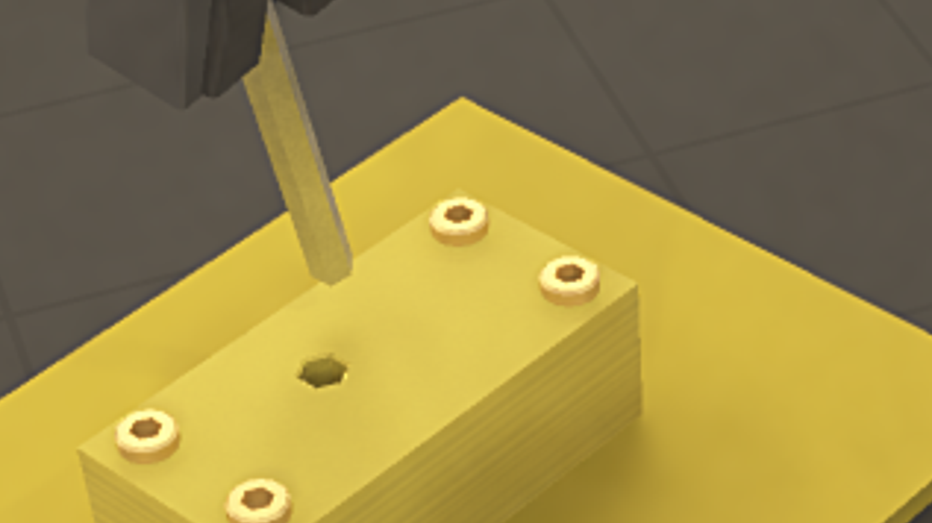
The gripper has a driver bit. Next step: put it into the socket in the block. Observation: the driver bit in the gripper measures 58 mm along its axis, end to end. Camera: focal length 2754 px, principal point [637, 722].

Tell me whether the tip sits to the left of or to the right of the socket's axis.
Right
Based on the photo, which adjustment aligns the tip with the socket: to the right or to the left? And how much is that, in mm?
2.6 mm left
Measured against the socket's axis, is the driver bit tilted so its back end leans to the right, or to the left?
Left
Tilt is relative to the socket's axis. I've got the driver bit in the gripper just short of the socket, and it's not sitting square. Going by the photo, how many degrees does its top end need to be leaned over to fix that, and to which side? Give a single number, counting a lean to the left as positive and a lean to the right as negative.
-6°
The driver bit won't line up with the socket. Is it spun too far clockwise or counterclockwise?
It's spun 10° too far counterclockwise.
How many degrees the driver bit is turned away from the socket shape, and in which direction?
10° counterclockwise
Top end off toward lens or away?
toward
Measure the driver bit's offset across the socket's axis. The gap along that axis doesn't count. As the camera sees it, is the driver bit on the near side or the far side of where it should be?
the far side
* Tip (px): [332, 267]
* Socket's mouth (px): [322, 370]
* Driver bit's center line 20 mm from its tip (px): [297, 163]
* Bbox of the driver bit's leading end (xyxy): [312, 248, 353, 286]
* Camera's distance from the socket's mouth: 31.0 cm
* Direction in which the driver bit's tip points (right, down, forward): [0.08, 0.40, 0.91]
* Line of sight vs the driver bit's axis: 35°
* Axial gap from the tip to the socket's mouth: 6.6 mm
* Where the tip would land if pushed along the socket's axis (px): [338, 314]
